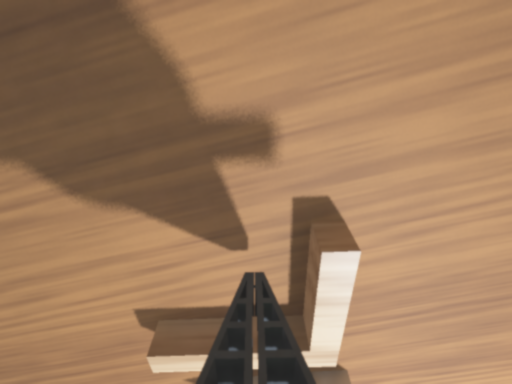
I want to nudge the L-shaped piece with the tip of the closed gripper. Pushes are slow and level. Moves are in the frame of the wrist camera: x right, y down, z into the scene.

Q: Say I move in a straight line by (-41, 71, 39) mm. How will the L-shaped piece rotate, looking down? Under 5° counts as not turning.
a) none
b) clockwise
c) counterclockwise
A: c

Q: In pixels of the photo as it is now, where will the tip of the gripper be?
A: (183, 378)

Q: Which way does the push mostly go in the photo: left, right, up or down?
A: down

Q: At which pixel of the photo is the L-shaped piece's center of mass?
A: (274, 323)

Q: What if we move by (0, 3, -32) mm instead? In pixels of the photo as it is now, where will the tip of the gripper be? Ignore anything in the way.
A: (253, 323)
